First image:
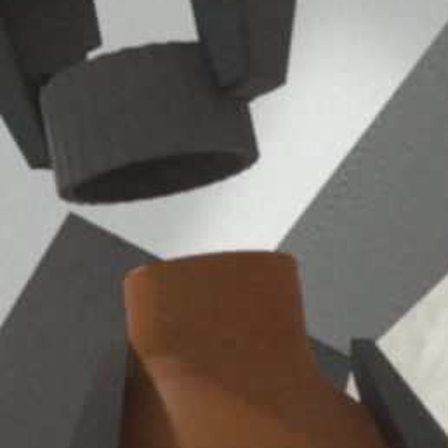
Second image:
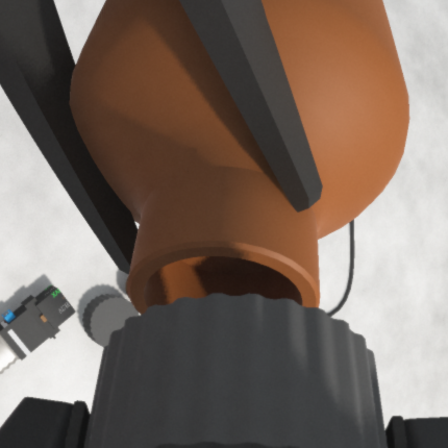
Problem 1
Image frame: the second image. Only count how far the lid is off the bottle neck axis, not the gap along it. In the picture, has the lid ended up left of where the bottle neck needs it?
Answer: No
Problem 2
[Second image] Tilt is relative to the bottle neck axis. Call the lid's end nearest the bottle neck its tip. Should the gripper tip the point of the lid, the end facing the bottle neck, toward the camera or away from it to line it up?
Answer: Toward the camera
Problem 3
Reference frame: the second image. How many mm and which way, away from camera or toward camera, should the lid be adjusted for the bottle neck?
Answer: 8.0 mm away from the camera.
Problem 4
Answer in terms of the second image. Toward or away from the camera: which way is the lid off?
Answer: Toward the camera
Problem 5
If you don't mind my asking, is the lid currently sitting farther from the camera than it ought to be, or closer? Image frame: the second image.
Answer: closer
